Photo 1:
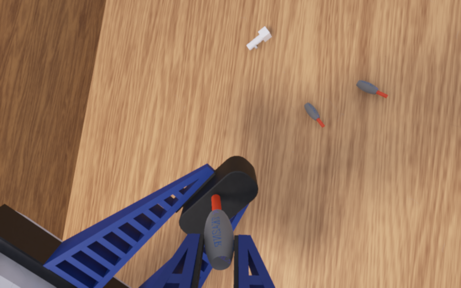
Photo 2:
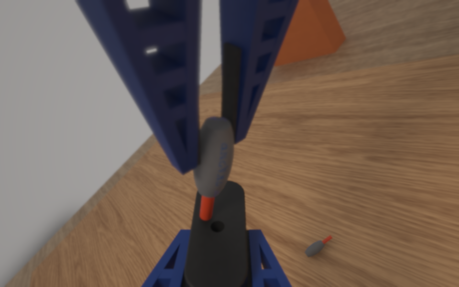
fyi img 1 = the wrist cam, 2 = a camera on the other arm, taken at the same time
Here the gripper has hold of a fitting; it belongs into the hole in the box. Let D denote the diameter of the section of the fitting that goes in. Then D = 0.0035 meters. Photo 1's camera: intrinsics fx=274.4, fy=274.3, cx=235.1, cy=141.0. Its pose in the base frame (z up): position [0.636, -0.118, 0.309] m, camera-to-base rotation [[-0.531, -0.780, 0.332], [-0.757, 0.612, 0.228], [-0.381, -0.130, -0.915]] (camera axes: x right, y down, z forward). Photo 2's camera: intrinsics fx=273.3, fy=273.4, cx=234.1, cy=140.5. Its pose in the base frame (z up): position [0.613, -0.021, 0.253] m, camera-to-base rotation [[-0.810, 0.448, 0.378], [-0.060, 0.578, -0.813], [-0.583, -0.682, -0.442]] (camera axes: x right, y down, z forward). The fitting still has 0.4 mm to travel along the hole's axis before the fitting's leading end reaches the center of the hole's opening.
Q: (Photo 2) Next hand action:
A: Swing the fitting's tail end 8.2° to the left, pivoting on its leading end. Shift the fitting 3 mm to the right and 4 mm toward the viewer. Then guide it straight in.

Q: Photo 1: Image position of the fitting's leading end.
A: (215, 197)

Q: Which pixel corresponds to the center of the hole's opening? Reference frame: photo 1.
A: (216, 208)

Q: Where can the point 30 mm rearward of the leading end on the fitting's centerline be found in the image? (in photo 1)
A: (220, 258)

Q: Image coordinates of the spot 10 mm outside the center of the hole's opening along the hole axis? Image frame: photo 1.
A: (214, 222)

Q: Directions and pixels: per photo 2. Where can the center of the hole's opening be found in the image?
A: (217, 226)

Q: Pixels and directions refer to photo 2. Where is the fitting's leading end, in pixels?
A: (205, 215)

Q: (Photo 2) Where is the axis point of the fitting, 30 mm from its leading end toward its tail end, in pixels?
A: (216, 130)

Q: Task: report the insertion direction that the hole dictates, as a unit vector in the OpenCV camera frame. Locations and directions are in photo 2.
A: [0.00, 0.83, 0.56]

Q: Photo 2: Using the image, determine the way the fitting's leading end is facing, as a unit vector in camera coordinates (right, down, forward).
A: [-0.14, 0.82, 0.56]

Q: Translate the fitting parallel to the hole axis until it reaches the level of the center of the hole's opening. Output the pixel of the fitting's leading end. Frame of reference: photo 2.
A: (205, 216)

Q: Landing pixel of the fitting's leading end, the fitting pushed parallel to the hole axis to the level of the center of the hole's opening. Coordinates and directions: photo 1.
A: (215, 197)
